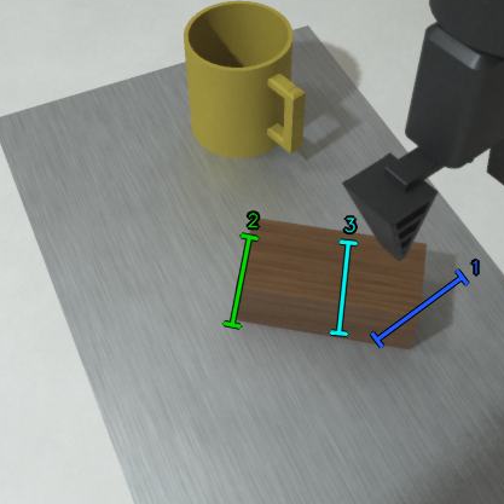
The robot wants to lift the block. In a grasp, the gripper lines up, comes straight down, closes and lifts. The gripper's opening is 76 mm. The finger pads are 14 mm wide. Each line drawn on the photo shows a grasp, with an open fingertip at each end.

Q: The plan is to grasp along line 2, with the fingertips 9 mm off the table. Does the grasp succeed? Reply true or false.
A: true
